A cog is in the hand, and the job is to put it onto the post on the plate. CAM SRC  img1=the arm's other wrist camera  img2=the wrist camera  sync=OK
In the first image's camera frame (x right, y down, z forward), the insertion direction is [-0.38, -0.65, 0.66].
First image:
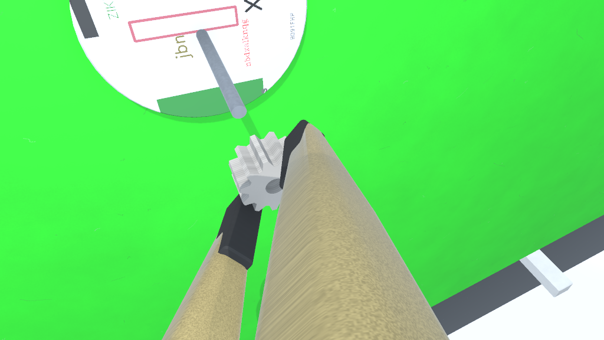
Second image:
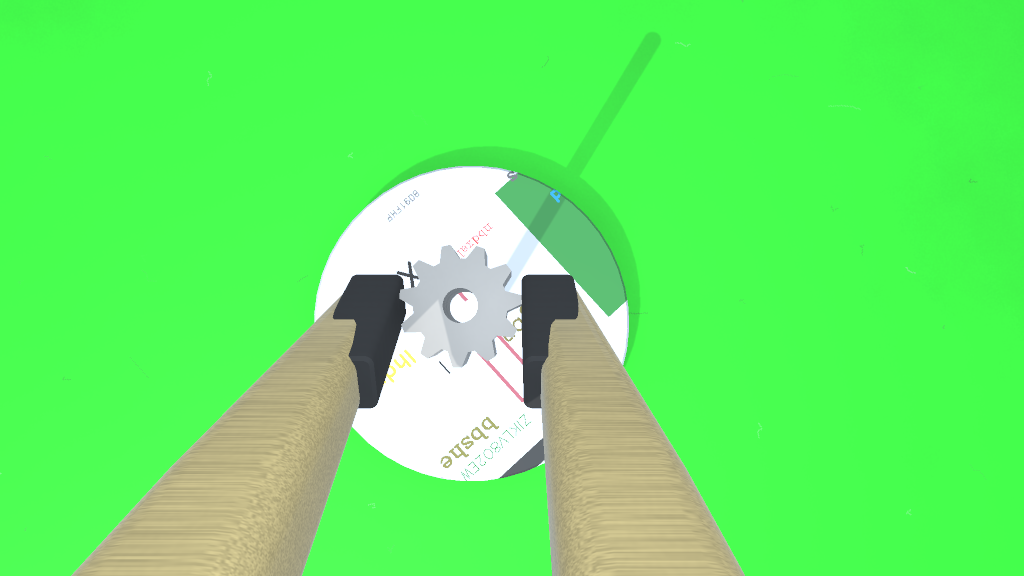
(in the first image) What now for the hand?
It's lined up and straight, so guide it straight on.
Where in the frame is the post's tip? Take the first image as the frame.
(239, 112)
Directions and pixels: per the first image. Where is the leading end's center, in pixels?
(261, 159)
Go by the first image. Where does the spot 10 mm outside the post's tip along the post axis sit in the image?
(247, 129)
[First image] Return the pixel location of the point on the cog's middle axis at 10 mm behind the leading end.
(272, 181)
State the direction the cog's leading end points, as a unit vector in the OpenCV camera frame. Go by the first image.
[-0.38, -0.65, 0.65]
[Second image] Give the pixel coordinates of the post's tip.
(474, 309)
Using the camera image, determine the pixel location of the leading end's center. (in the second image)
(465, 307)
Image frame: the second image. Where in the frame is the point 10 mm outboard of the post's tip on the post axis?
(471, 308)
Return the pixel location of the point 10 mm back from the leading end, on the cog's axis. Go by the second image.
(461, 305)
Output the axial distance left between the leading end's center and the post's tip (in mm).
26 mm
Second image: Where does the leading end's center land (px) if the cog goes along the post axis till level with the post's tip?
(474, 310)
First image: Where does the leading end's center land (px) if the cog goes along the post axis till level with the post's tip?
(239, 111)
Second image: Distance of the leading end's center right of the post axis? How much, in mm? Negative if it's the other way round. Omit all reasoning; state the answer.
0
